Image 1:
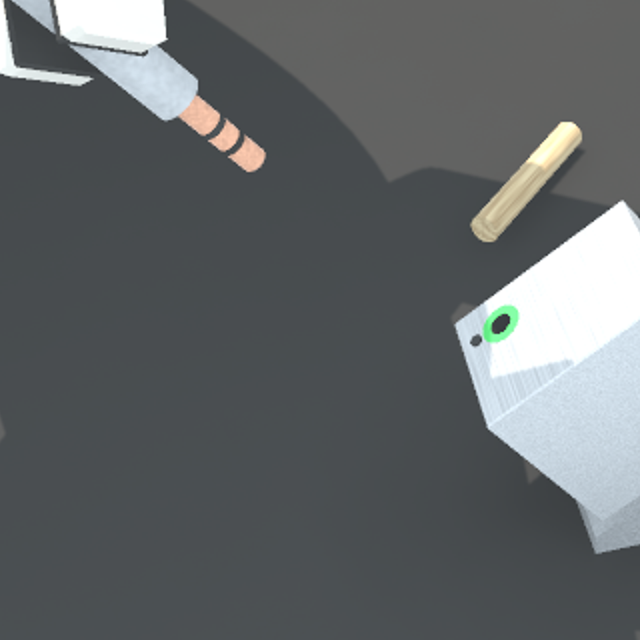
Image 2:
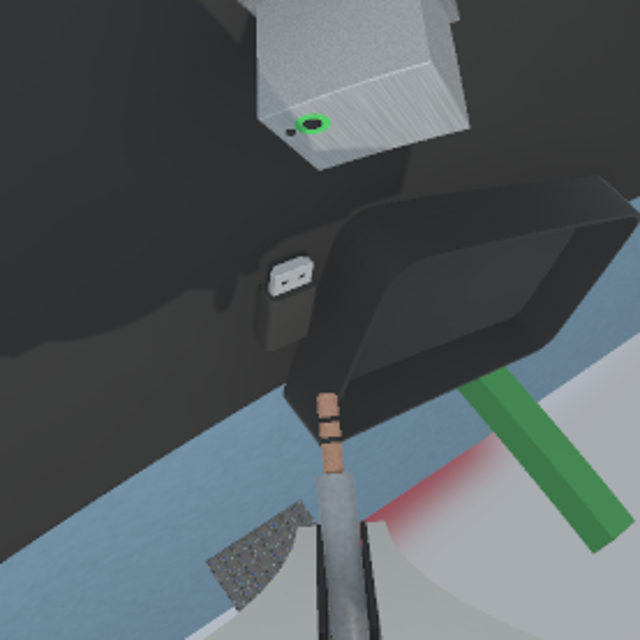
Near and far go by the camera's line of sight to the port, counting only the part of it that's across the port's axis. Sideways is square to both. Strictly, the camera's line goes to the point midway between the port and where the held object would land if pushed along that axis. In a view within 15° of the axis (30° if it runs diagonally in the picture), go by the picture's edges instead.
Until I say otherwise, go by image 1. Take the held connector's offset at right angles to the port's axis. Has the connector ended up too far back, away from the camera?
No
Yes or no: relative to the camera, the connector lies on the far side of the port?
No
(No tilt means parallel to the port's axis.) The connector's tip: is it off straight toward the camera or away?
Away, by 2°.
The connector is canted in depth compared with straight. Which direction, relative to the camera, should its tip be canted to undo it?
Toward the camera
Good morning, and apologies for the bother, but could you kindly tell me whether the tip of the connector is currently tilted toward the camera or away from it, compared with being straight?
Away
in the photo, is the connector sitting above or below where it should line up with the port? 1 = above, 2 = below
2
